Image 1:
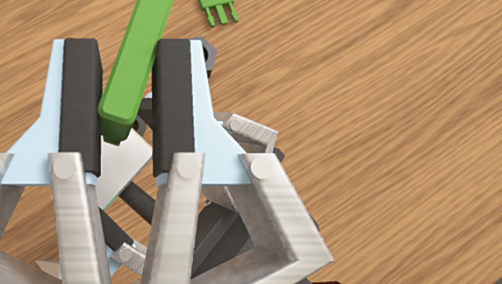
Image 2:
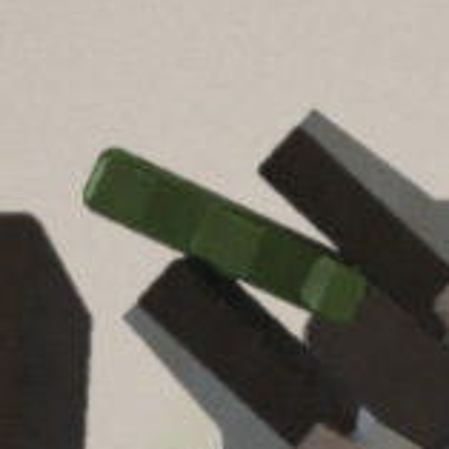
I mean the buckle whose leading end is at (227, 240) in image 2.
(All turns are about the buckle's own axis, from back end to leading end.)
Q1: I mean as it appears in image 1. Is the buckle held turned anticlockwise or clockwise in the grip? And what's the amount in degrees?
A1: clockwise, 17.5°

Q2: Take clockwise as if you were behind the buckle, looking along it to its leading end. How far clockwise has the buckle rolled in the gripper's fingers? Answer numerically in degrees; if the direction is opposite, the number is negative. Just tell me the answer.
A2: +17.5
